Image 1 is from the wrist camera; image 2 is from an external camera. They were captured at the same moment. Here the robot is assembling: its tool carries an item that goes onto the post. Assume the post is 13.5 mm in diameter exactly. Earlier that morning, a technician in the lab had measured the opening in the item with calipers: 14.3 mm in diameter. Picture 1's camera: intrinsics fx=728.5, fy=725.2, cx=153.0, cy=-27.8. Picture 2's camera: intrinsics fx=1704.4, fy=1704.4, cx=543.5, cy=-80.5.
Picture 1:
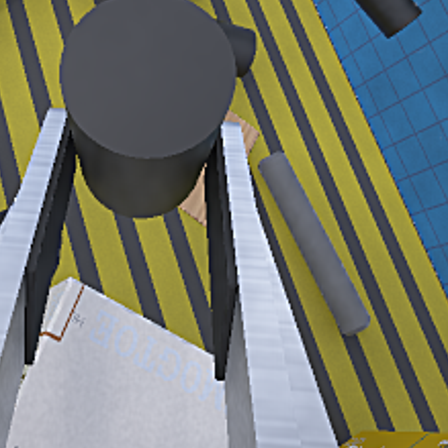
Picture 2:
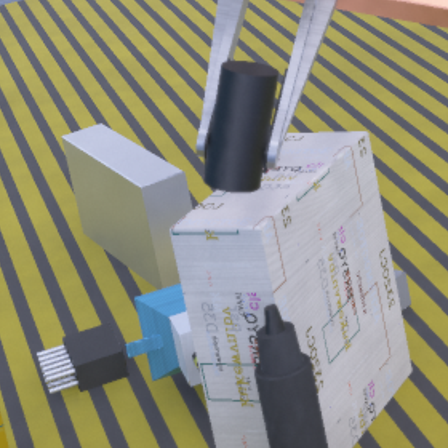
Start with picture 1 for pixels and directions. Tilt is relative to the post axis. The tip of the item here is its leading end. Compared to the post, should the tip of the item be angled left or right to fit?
Left.

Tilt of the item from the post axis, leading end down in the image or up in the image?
Up

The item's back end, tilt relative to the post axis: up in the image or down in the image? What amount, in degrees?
4 degrees down

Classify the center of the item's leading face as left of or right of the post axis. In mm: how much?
4 mm right

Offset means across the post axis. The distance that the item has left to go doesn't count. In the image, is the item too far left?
No

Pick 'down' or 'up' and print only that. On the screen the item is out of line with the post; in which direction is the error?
up

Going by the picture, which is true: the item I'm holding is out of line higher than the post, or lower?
higher
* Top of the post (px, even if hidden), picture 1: [42, 231]
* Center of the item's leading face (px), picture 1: [141, 155]
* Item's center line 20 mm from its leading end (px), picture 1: [144, 117]
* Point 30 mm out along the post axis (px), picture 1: [88, 192]
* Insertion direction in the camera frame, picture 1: [-0.36, 0.49, 0.79]
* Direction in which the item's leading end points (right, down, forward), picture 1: [-0.03, 0.46, 0.89]
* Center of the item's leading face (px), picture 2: [231, 183]
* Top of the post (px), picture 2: [270, 307]
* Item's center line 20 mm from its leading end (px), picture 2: [241, 121]
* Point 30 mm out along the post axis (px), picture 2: [252, 219]
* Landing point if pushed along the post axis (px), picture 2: [257, 312]
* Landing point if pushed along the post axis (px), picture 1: [62, 220]

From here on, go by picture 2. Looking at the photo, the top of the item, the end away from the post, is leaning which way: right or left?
right

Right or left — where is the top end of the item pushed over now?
It is pushed over to the right.
